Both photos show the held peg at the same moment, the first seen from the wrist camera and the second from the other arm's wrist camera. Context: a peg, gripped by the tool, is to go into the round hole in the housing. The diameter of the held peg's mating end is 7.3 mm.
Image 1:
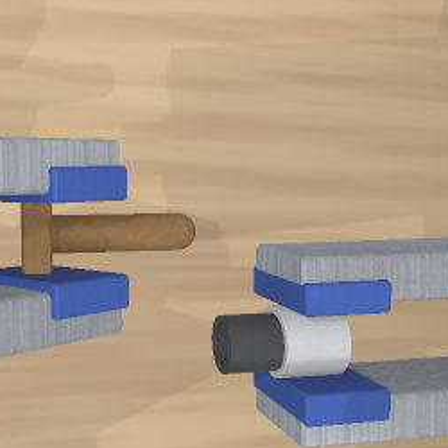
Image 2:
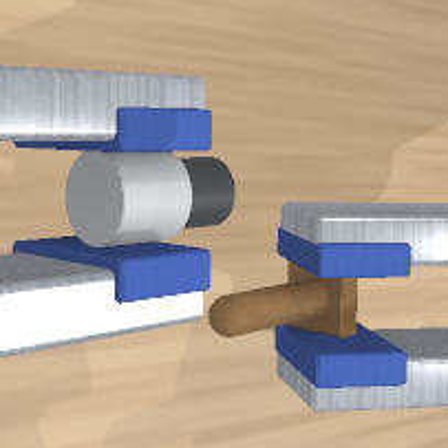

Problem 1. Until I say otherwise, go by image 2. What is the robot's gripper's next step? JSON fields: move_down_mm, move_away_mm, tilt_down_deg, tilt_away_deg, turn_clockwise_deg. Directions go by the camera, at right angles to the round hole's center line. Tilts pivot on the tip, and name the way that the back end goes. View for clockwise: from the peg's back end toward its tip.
{"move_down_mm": -21.1, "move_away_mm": -7.1, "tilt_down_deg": 1, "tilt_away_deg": -4, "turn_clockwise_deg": 0}

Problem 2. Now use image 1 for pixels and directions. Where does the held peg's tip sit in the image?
(194, 231)

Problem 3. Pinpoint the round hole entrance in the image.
(221, 344)

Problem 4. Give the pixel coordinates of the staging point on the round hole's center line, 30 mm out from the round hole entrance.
(68, 354)

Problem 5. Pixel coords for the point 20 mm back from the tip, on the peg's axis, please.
(93, 233)

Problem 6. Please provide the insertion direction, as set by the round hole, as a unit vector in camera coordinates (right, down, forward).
[0.98, -0.02, 0.21]

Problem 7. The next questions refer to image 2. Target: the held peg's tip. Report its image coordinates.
(215, 318)

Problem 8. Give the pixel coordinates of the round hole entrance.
(210, 191)

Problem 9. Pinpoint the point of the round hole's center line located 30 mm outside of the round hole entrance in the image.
(326, 184)

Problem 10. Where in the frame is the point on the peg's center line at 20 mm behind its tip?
(287, 303)

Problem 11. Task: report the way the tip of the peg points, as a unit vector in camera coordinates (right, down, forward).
[-0.67, 0.01, -0.74]

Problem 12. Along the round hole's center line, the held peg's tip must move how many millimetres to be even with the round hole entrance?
4.3 mm

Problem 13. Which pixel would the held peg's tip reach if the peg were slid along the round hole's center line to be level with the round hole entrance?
(196, 322)

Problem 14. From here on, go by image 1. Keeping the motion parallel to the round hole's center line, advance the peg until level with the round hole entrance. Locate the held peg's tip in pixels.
(215, 230)
